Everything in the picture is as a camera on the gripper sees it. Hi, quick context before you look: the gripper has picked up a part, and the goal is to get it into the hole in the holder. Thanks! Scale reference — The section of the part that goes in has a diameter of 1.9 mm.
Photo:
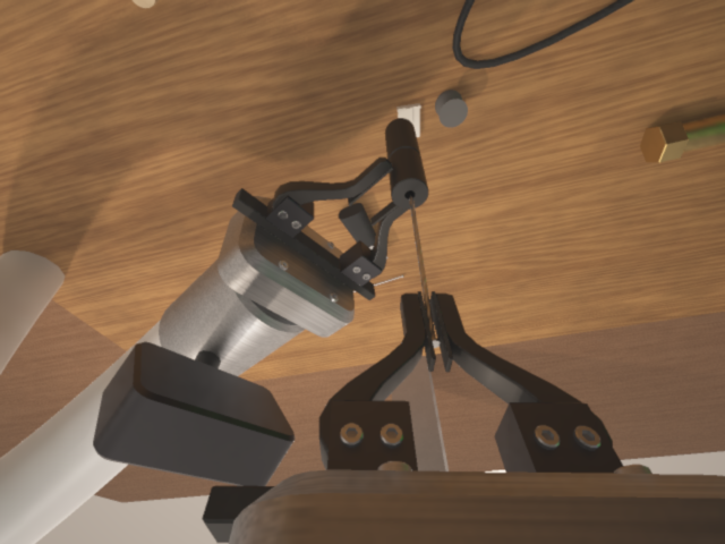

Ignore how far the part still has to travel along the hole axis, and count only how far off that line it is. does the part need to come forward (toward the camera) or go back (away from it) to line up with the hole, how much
back, 1.4 mm
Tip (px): (410, 195)
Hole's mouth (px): (409, 195)
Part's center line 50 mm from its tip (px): (424, 284)
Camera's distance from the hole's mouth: 15.9 cm
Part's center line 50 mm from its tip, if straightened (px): (425, 283)
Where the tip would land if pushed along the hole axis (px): (410, 192)
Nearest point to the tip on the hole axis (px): (410, 198)
